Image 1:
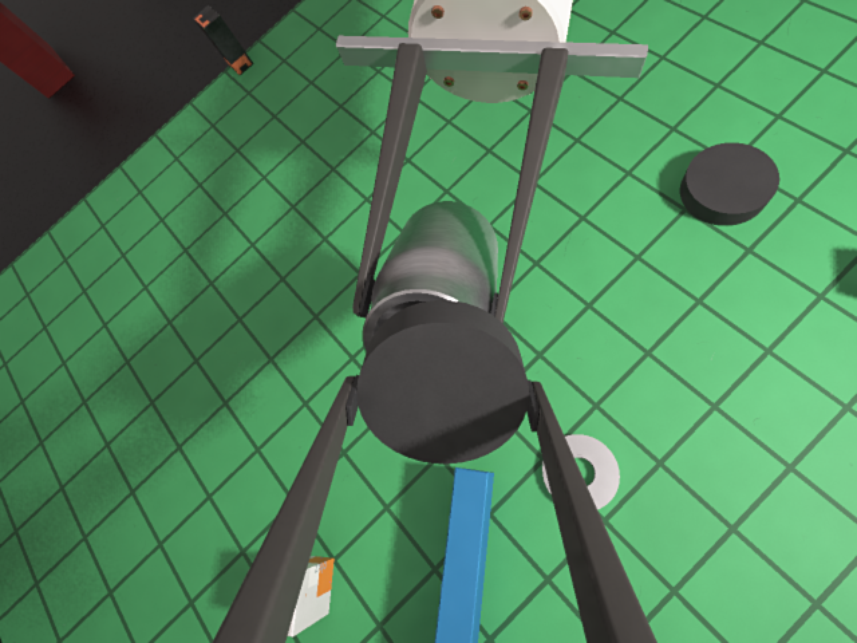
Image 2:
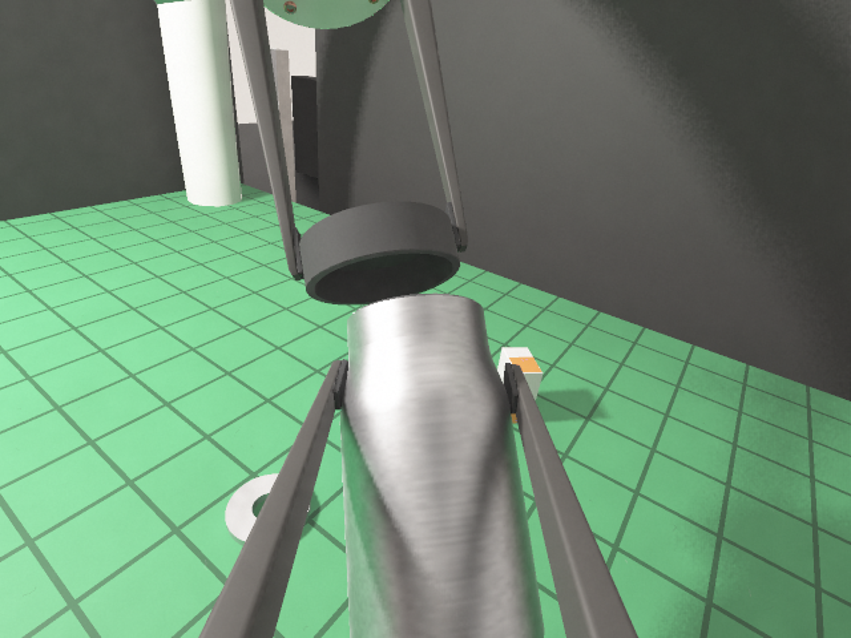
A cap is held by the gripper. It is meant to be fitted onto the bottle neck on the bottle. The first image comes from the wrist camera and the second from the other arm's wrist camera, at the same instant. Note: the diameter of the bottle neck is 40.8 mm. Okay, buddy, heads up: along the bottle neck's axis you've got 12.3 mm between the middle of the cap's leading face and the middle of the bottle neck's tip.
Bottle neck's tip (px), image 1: (422, 345)
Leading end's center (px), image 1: (442, 371)
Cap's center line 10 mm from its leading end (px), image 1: (442, 390)
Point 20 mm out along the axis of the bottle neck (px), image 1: (411, 384)
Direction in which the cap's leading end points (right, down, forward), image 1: [0.04, -0.45, 0.89]
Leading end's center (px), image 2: (384, 281)
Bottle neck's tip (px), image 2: (415, 316)
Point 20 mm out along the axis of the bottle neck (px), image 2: (409, 256)
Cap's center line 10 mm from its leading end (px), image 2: (379, 251)
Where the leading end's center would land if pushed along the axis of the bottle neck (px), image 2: (388, 319)
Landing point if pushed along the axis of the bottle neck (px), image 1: (447, 348)

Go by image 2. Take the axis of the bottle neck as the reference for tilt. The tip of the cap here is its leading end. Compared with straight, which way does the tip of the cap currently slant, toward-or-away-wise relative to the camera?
Away from the camera

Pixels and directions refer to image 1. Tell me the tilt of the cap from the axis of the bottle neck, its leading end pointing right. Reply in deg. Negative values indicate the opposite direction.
-5

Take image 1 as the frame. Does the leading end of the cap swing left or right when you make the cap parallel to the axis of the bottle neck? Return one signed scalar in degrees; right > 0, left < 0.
+5

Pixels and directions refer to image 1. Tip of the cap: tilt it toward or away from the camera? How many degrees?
Toward, 5°

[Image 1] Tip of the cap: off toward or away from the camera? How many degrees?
Away, 5°
